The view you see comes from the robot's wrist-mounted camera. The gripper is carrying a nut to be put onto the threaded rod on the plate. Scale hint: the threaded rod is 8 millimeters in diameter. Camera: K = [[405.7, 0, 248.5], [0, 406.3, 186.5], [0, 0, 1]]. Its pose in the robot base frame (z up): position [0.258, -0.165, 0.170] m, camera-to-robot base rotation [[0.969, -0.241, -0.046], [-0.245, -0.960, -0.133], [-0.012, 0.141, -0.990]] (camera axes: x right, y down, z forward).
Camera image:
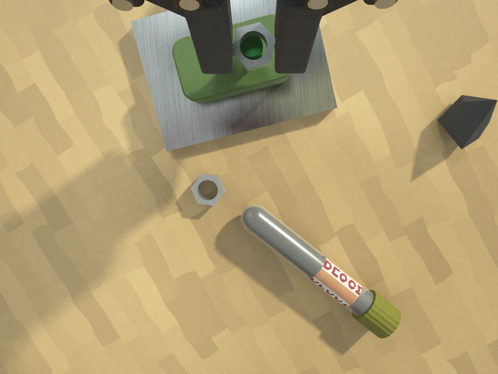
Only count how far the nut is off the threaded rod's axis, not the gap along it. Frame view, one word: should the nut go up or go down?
up

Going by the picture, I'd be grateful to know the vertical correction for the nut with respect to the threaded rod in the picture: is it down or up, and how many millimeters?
Up, 1.4 mm

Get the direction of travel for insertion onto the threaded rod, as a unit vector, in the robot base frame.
[0.00, 0.00, -1.00]

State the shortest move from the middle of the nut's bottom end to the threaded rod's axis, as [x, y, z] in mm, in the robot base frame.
[-0.3, 1.5, 0.0]

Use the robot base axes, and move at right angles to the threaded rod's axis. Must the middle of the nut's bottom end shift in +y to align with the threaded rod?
yes

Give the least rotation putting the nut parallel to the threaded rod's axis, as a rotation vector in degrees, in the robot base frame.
[0, 0, 0]

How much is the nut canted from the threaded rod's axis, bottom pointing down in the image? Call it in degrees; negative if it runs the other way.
0
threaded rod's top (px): (251, 45)
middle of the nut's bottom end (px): (253, 49)
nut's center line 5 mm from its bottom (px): (253, 46)
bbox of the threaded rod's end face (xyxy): [239, 33, 262, 57]
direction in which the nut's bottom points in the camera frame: [0.01, -0.14, 0.99]

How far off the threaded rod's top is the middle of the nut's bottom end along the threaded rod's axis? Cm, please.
Can't tell exactly from nearly end-on: roughly 0.00 to 0.40 cm. A look from the side would settle it.
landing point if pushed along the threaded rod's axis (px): (253, 49)
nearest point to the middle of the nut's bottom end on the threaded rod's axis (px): (251, 45)
